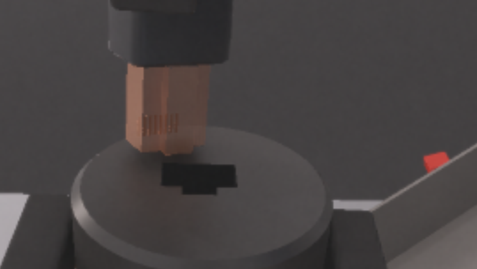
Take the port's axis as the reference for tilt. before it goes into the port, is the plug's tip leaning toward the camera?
yes
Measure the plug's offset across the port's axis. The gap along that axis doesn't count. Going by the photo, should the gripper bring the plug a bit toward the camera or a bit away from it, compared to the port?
A bit toward the camera, 7.8 mm.
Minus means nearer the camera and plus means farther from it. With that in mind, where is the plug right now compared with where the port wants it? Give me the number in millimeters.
+7.8 mm
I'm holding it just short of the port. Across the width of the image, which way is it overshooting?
To the left.
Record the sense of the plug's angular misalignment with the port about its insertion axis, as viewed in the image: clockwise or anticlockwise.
anticlockwise
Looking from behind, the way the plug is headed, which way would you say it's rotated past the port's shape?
Counterclockwise.
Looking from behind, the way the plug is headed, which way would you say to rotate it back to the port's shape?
Clockwise.
